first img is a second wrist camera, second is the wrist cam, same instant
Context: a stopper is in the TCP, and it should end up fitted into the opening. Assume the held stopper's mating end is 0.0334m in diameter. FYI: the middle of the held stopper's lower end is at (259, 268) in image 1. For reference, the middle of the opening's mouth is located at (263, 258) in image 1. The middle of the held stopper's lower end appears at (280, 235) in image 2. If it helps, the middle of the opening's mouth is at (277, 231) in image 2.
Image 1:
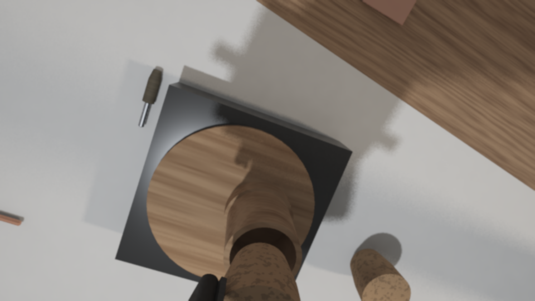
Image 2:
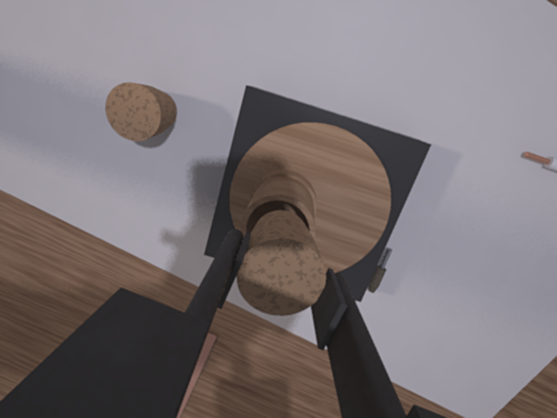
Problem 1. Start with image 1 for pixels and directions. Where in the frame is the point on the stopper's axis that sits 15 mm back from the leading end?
(259, 287)
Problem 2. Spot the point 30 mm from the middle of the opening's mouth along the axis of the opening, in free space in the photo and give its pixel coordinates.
(267, 297)
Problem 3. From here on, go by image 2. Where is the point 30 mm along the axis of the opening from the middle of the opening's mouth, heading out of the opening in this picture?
(272, 255)
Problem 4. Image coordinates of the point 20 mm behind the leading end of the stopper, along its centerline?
(280, 254)
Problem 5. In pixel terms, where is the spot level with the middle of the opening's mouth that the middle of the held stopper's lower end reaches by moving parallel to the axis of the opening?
(281, 229)
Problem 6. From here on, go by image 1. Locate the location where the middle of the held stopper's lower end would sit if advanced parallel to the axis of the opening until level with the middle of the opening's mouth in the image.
(259, 259)
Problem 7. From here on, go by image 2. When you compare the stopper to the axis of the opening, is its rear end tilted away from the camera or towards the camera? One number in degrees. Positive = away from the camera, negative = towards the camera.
2
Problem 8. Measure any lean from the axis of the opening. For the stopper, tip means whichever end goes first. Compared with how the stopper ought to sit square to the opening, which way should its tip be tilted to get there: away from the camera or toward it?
Away from the camera
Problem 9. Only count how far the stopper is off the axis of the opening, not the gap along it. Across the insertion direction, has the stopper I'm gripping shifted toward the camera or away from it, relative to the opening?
It has shifted toward the camera.
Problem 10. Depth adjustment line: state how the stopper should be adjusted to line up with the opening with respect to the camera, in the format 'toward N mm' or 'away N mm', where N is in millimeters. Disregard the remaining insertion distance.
away 1.2 mm
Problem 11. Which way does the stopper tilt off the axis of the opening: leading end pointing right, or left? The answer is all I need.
left
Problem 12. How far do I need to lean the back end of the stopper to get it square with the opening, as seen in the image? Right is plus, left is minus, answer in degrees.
-5°
